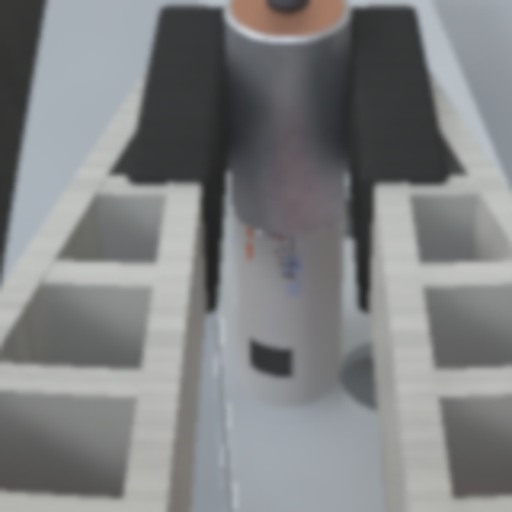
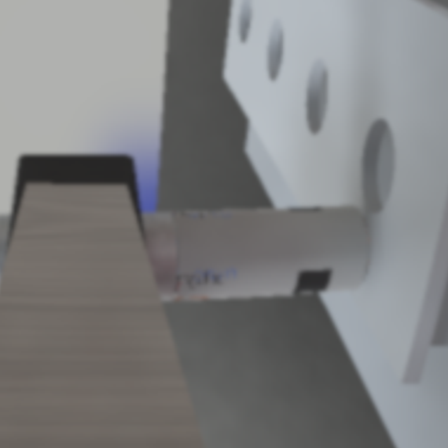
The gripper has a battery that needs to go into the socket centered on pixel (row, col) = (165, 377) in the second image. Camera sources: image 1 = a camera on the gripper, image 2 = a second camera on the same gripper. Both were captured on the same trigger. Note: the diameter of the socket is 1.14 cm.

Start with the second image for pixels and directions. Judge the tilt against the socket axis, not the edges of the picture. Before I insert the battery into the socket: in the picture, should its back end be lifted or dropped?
Lifted
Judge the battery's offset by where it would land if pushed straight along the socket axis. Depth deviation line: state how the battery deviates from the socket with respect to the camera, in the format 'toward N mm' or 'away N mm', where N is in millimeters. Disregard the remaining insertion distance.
away 4.6 mm
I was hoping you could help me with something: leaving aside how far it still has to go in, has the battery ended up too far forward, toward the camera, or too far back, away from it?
back
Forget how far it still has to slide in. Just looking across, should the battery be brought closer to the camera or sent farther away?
closer
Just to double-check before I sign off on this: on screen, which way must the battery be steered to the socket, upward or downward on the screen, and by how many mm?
Upward, 9.9 mm
